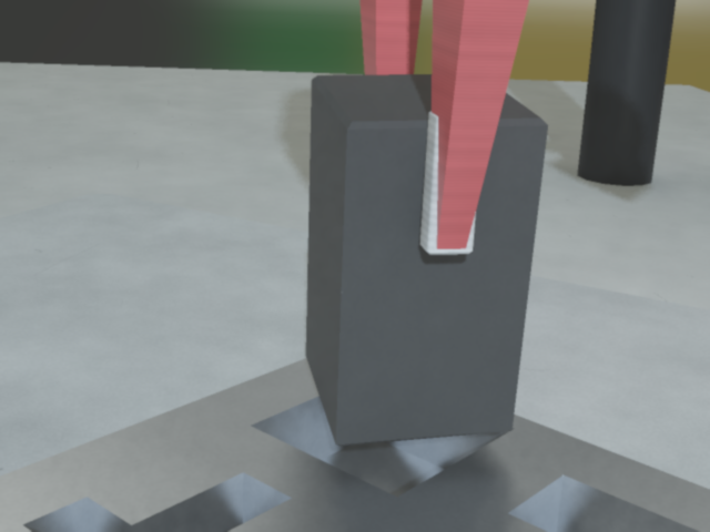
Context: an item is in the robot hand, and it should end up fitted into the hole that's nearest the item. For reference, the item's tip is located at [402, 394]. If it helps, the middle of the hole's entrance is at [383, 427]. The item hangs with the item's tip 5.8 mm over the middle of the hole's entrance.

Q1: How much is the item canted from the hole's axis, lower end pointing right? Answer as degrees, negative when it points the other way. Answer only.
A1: 0

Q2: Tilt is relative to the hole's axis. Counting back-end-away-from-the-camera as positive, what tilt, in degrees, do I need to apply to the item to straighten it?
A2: 6 degrees

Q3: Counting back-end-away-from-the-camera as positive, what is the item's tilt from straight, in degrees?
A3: -6 degrees

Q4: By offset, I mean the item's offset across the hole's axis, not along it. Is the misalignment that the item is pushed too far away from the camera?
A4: Yes

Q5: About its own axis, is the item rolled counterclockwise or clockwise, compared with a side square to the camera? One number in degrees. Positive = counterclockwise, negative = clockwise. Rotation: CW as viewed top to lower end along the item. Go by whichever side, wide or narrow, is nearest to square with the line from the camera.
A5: 16
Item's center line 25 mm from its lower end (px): [409, 289]
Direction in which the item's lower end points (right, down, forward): [-0.04, 0.92, 0.40]
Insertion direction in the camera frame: [-0.04, 0.95, 0.31]
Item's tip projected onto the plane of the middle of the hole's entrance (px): [401, 419]
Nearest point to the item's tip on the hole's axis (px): [385, 402]
